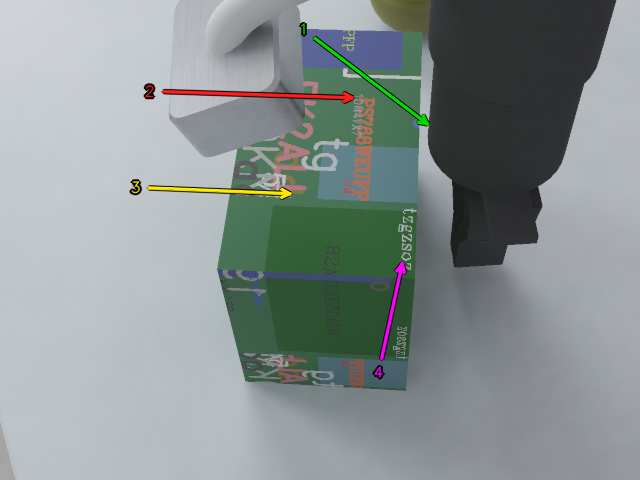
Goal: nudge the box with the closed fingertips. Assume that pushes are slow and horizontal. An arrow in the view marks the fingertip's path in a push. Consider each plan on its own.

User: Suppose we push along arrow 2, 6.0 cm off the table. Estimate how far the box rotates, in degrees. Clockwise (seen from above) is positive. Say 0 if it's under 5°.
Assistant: 34

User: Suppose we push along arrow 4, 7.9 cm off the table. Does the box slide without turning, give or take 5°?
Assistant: No
